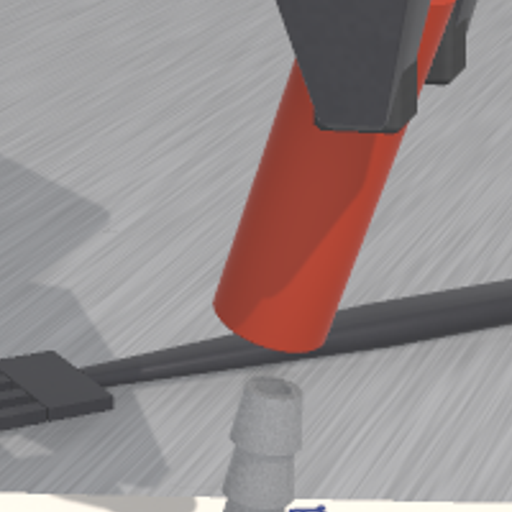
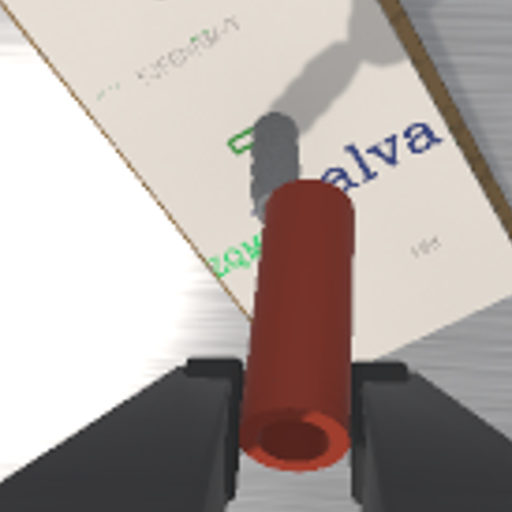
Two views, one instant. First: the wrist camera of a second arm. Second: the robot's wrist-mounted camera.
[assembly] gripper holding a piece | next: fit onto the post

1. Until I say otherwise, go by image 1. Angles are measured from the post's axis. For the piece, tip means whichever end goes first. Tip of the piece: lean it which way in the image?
Right
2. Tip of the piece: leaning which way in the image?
Left
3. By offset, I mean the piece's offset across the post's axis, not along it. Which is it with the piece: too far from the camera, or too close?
Too far from the camera, 5 mm.
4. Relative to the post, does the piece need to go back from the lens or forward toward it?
Forward toward the lens, 5 mm.
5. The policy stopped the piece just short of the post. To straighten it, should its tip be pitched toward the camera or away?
Its tip should be pitched toward the camera.
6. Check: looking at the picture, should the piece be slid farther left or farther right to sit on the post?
Farther right
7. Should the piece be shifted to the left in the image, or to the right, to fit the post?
It should be shifted to the right.
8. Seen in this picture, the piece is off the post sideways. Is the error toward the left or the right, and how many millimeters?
Toward the left, 1 mm
